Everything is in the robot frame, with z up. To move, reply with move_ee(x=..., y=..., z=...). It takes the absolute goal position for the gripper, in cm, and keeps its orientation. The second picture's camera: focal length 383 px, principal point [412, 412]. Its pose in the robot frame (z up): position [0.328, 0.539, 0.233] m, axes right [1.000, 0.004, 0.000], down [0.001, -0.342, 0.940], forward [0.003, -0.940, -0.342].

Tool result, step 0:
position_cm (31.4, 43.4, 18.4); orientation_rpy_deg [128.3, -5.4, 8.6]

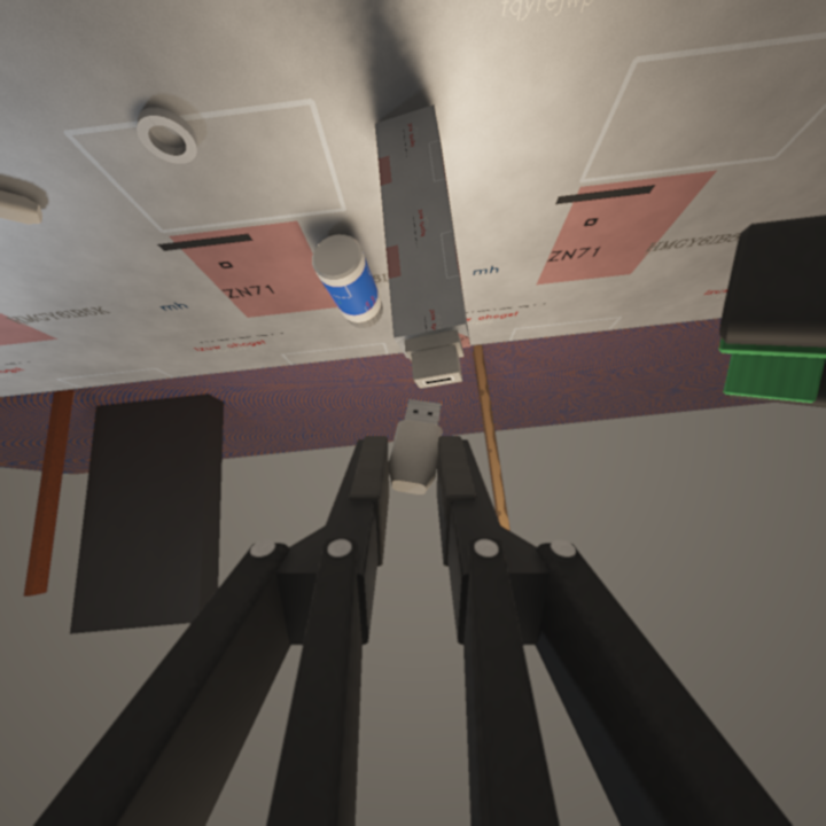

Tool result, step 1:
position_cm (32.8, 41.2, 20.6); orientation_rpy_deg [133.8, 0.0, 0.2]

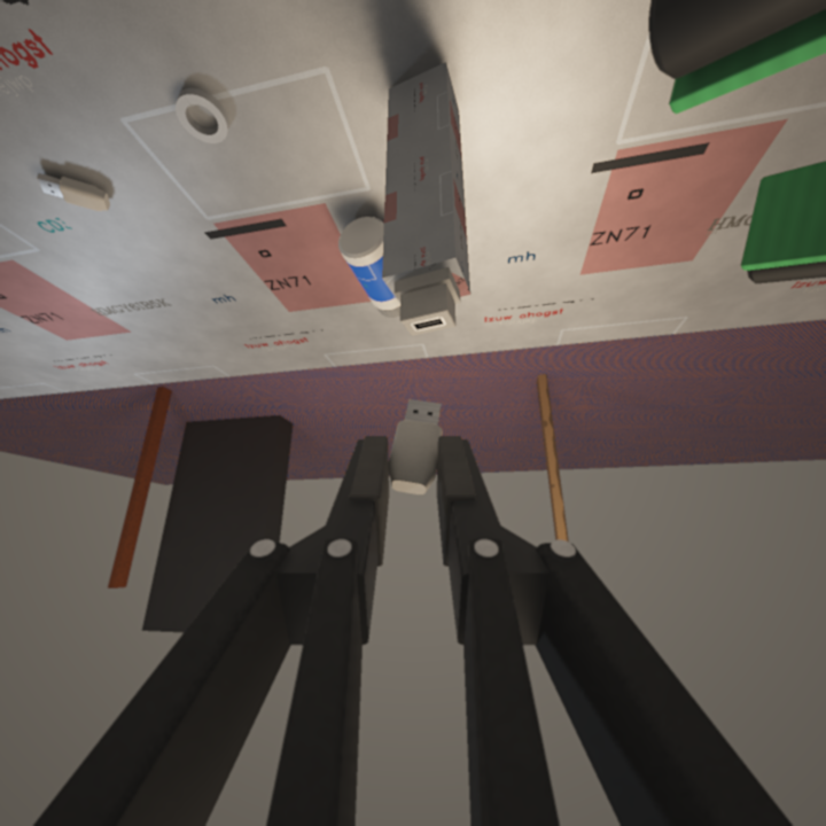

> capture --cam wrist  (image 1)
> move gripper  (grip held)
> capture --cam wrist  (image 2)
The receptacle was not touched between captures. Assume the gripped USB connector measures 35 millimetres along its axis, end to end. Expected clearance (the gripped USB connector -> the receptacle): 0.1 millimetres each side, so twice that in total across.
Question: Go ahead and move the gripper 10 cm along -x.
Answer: move_ee(x=22.8, y=41.2, z=20.6)

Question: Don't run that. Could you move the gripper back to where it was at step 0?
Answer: move_ee(x=31.4, y=43.4, z=18.4)

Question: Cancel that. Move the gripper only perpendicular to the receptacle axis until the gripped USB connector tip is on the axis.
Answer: move_ee(x=33.0, y=40.8, z=20.6)
